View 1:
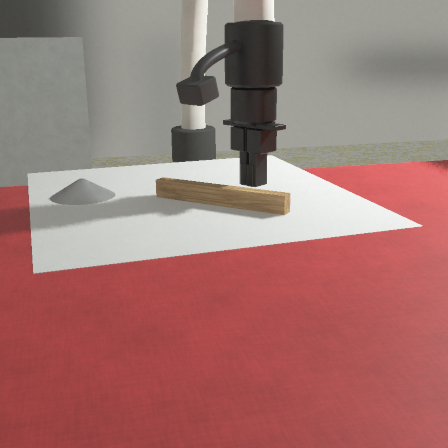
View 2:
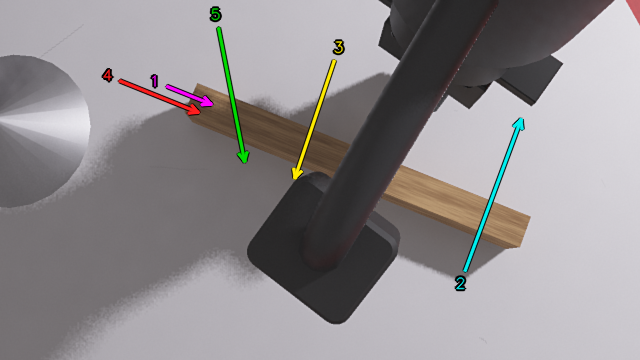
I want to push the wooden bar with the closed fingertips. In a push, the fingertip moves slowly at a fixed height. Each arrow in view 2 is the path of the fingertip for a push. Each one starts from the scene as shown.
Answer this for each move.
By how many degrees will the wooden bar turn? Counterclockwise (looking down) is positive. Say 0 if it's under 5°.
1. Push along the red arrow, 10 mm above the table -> 0
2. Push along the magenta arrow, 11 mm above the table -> 0
